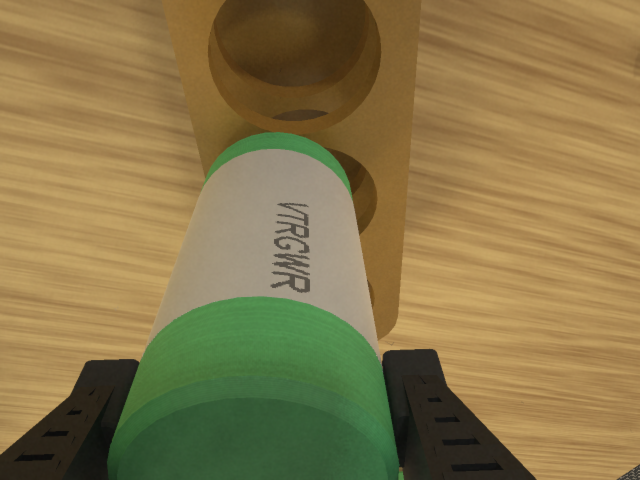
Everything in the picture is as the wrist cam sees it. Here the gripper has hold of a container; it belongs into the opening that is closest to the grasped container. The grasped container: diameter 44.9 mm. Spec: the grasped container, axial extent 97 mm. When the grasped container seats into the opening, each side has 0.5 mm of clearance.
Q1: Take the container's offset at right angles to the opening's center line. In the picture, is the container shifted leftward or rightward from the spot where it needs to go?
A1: It's shifted leftward.
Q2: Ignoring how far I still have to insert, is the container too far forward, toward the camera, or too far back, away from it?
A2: It's too far forward.
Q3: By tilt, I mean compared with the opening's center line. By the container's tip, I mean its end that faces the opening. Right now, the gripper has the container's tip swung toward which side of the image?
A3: Right
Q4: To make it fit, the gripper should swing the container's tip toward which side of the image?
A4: Left
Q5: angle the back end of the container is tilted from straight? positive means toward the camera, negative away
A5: +12°
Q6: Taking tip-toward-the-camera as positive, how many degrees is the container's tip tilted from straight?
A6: -12 degrees
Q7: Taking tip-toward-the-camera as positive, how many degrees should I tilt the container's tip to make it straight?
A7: 12 degrees
